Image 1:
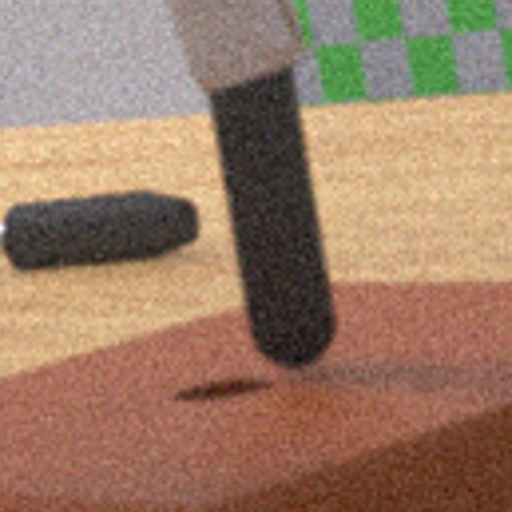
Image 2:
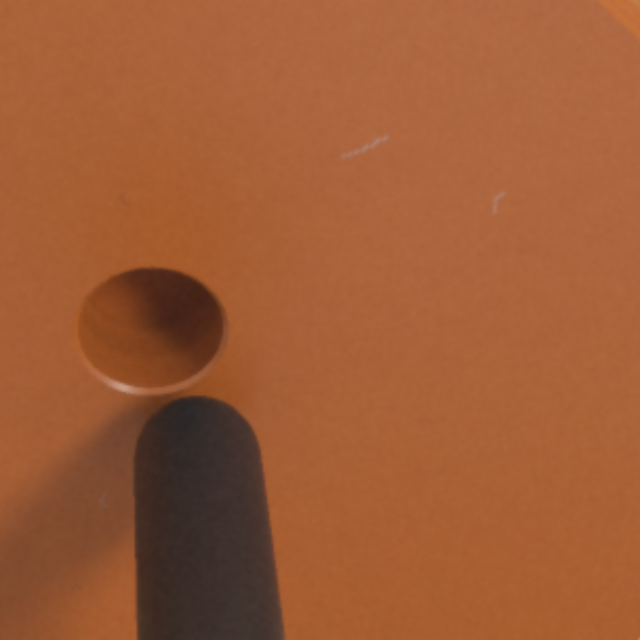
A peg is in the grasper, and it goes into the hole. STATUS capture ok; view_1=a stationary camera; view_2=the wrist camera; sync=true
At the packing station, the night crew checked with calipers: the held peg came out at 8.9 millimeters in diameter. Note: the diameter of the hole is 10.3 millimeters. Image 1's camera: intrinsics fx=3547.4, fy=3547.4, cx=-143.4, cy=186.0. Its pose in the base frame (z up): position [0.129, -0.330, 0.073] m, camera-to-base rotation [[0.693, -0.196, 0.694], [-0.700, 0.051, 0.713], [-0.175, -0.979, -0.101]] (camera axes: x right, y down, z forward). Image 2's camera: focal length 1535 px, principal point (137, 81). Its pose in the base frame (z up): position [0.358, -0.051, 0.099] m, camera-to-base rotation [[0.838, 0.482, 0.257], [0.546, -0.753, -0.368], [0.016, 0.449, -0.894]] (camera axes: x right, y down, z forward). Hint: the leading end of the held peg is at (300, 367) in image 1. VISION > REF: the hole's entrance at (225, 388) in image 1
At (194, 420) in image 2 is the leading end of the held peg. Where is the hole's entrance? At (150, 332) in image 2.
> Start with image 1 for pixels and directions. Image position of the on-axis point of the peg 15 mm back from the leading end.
(274, 220)

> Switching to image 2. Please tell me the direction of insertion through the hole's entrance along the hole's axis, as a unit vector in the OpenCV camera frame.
[-0.02, -0.45, 0.89]

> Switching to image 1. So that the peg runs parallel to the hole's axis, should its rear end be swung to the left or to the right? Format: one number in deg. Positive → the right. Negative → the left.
0

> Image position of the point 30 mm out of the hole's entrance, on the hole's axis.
(175, 92)

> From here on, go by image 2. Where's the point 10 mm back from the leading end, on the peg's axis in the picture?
(201, 517)

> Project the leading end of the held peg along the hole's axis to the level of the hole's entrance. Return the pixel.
(194, 415)

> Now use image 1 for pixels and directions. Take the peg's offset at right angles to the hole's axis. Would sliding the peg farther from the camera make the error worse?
Yes

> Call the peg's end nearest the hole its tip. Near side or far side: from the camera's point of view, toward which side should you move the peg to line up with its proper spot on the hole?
Near side

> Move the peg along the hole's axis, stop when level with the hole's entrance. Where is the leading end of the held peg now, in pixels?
(300, 372)

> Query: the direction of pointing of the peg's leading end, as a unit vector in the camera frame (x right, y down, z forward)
[0.18, 0.98, 0.10]

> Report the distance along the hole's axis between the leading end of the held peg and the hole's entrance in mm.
1 mm

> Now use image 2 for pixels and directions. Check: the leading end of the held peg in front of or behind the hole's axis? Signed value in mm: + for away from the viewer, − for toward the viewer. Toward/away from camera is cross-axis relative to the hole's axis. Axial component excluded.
+8

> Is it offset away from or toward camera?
Away
